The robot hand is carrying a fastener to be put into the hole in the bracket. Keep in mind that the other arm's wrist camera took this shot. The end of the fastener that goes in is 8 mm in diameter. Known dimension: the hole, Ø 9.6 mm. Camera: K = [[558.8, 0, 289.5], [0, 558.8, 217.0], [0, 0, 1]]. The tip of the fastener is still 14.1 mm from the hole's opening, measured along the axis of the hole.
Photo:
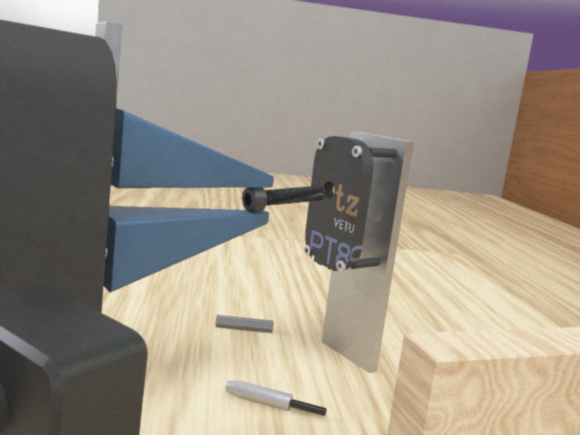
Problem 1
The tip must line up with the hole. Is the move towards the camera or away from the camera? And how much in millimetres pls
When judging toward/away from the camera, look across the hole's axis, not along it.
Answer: 9.8 mm away
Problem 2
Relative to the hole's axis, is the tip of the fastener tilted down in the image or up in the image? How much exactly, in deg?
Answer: 4 degrees up
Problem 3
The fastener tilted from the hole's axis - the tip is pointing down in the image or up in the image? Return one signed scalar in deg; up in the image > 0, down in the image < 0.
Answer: 4
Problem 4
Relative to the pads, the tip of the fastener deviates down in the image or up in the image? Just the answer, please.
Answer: up
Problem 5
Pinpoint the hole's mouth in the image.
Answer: (328, 190)
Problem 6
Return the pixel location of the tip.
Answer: (320, 192)
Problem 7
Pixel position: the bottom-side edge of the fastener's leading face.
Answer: (320, 200)
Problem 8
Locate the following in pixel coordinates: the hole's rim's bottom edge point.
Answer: (328, 198)
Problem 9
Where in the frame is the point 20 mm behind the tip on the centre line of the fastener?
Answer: (288, 195)
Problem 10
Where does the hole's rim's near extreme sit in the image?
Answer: (334, 190)
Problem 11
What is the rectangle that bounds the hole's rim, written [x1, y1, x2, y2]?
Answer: [323, 181, 334, 198]
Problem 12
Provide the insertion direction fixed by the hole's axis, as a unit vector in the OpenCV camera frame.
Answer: [0.80, -0.04, 0.59]
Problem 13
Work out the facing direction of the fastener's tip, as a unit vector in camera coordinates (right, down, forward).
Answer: [0.81, -0.10, 0.58]
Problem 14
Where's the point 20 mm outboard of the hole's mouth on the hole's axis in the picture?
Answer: (299, 190)
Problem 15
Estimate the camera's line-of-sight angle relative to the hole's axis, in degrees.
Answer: 49
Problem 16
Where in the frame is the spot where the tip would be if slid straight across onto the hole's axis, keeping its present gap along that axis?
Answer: (308, 190)
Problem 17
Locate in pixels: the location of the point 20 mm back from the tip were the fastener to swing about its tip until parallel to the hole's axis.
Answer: (288, 193)
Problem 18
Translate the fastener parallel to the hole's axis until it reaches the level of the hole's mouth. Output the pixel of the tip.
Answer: (340, 192)
